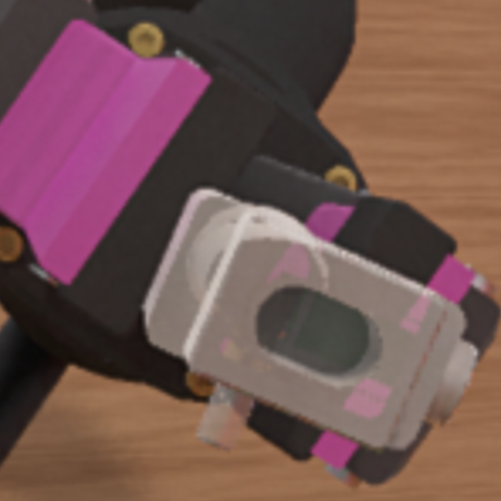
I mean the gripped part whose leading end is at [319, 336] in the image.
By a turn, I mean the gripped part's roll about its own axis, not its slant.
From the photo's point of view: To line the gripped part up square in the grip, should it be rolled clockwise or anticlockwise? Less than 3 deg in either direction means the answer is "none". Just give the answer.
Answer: Clockwise

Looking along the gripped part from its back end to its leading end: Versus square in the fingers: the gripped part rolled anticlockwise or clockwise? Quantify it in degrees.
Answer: 11 deg clockwise

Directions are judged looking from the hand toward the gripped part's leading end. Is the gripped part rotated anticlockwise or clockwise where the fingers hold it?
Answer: Clockwise
